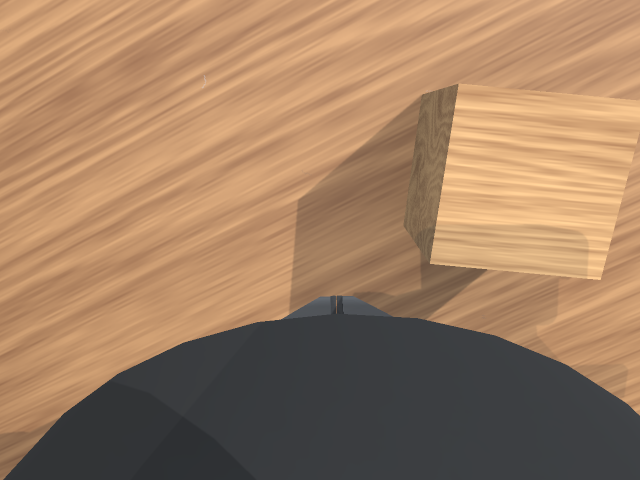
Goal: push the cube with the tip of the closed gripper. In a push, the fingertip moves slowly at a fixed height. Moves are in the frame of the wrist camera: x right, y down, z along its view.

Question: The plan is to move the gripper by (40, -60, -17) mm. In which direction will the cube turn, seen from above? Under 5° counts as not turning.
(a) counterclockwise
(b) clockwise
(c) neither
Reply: b

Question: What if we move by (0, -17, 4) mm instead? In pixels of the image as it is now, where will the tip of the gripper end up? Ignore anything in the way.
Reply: (336, 250)

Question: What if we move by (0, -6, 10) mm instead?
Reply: (335, 286)

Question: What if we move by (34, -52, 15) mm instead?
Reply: (439, 145)

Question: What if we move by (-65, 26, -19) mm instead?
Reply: (81, 424)

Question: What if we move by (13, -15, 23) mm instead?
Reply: (371, 255)

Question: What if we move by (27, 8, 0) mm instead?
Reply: (426, 337)
